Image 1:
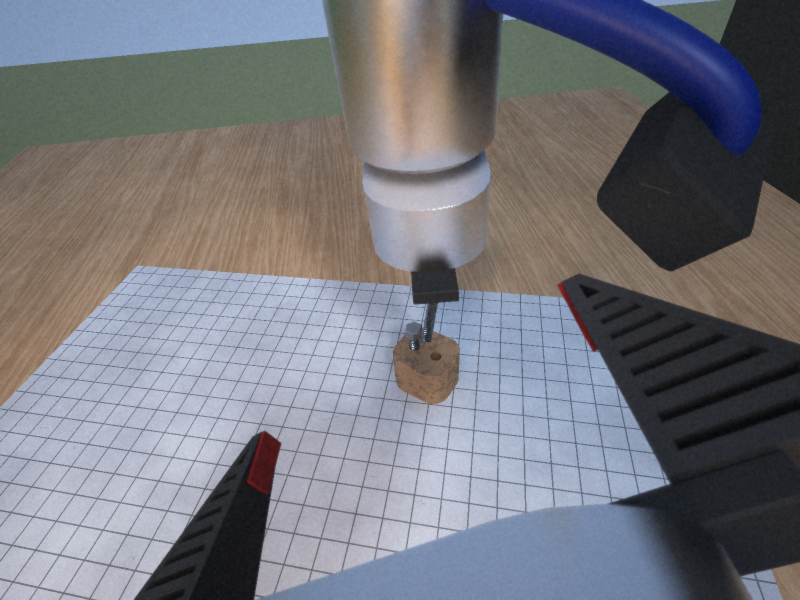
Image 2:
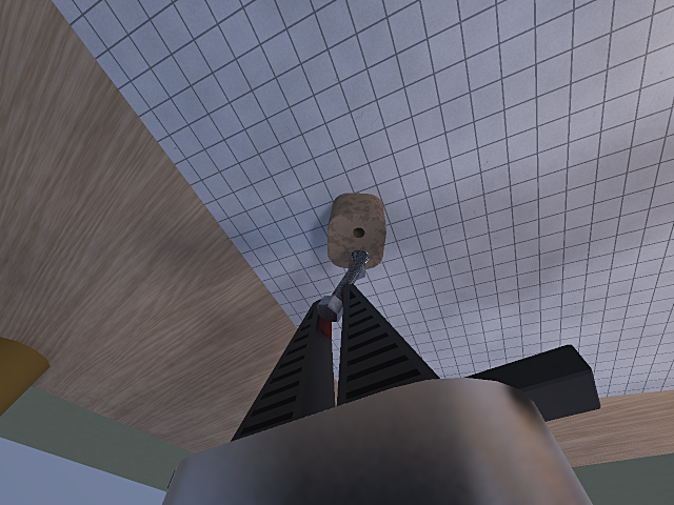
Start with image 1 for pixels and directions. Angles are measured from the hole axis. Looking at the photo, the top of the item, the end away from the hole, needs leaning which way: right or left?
left
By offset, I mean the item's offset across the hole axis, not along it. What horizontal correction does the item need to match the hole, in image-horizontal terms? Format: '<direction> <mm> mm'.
right 5.3 mm
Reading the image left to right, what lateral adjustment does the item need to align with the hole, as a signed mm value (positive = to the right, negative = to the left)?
+5.3 mm
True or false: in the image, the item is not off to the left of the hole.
False
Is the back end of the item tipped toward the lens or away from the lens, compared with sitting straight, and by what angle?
Away from the lens, 18°
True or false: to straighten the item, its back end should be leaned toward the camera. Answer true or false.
true
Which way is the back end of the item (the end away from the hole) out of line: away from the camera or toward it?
Away from the camera
